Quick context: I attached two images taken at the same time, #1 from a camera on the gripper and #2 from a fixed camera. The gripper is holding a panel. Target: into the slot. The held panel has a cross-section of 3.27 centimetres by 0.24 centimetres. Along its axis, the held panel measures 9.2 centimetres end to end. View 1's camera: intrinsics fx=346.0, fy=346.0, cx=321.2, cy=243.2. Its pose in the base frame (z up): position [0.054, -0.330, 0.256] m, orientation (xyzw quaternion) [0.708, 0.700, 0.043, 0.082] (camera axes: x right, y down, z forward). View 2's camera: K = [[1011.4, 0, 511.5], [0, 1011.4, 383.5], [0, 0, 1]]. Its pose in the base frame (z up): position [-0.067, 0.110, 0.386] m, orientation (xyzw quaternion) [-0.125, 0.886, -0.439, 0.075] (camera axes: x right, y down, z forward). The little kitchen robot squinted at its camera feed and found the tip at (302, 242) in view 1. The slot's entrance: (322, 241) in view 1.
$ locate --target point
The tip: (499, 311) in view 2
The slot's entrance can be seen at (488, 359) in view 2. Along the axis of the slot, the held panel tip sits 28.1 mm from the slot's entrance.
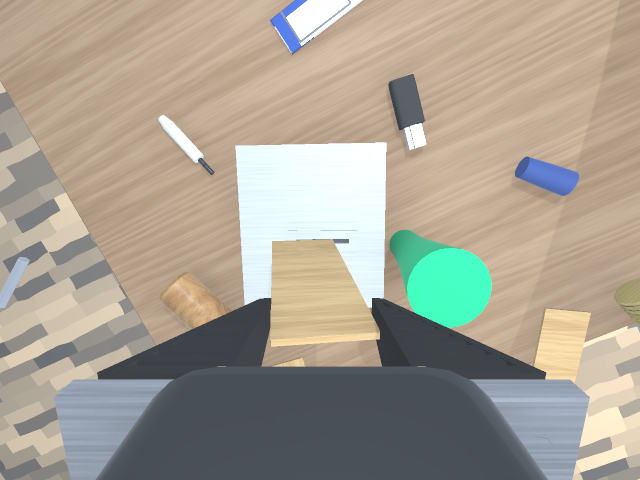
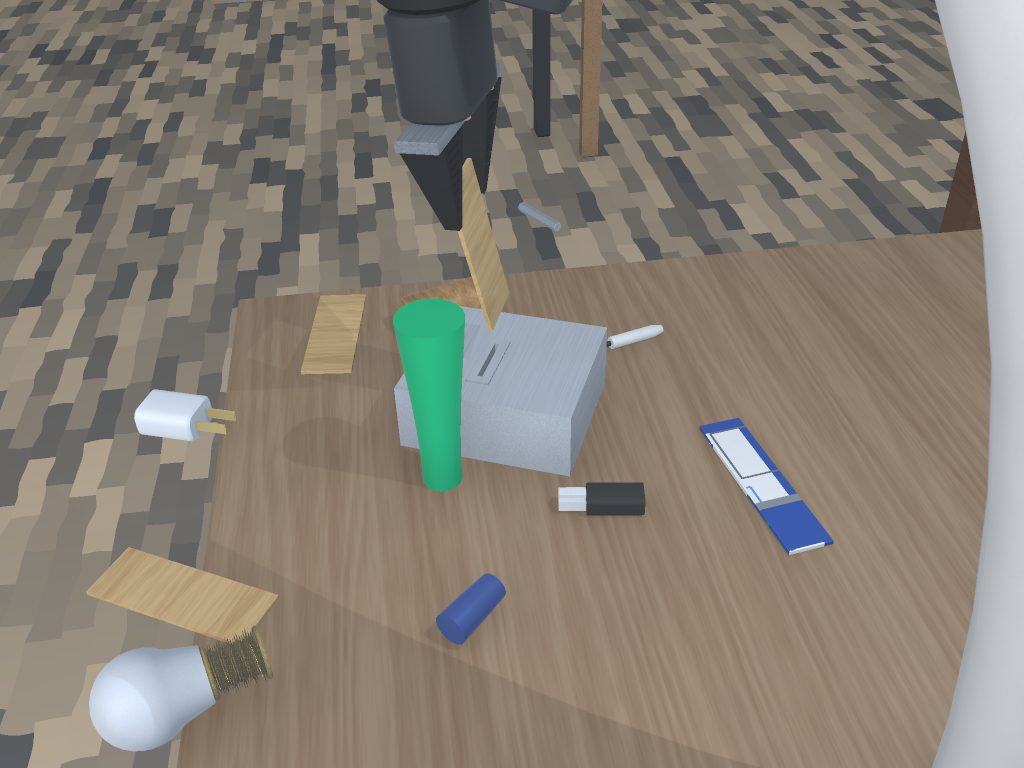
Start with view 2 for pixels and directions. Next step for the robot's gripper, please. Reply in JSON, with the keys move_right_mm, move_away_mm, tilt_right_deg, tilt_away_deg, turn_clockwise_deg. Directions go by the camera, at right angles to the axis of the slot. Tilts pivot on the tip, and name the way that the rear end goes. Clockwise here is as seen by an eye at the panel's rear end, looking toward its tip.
{"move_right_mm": -7.3, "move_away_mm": -7.3, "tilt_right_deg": 11, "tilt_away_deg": 7, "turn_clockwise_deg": -1}
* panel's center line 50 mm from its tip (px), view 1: (312, 280)
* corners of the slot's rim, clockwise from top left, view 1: (295, 239), (349, 239), (349, 243), (296, 243)
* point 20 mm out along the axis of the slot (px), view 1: (320, 247)
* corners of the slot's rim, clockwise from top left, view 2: (494, 343), (499, 344), (482, 376), (477, 375)
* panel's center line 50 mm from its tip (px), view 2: (478, 242)
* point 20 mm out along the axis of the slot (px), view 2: (487, 331)
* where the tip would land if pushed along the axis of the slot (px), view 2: (500, 351)
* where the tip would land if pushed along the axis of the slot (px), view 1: (307, 234)
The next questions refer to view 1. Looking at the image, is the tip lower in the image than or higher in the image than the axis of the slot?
higher
